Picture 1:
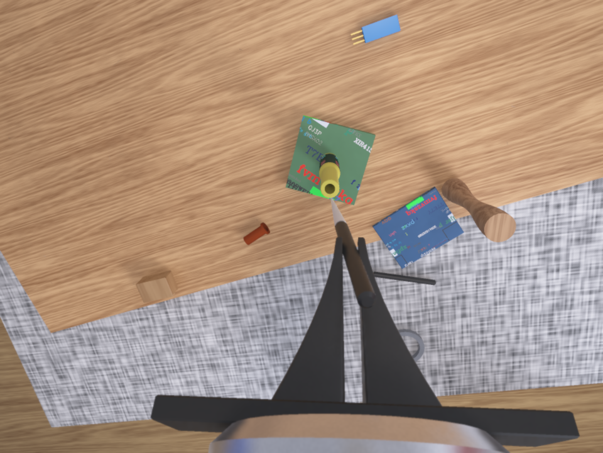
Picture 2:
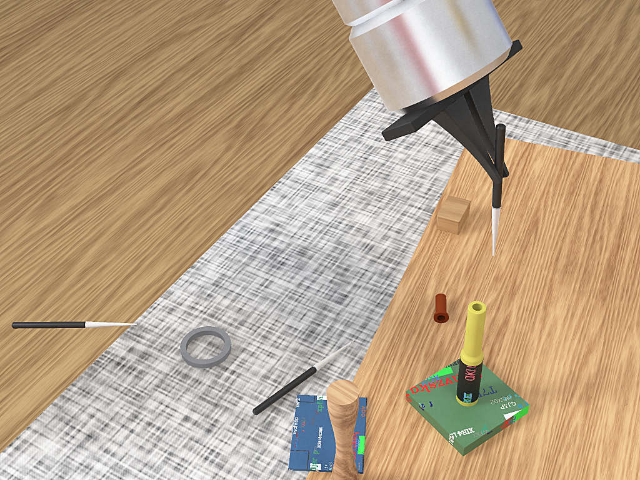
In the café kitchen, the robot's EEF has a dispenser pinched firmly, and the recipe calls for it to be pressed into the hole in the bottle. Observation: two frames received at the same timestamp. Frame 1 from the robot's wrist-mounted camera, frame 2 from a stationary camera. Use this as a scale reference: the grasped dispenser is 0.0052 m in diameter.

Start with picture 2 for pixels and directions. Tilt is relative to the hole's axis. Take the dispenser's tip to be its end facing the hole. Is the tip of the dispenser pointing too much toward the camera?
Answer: No
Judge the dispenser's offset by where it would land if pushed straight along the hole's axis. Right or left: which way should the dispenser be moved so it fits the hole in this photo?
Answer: left
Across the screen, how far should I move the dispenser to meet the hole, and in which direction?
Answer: 6 mm to the left
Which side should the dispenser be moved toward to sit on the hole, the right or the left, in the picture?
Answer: left
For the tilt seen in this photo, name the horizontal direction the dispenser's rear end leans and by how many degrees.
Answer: Left, 3°
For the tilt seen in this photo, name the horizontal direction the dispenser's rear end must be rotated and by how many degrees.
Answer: Right, 3°
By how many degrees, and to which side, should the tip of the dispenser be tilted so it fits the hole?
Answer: 3° to the left
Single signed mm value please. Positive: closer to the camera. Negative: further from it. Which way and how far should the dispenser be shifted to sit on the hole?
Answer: -4
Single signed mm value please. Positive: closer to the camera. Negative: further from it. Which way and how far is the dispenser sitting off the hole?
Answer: 4
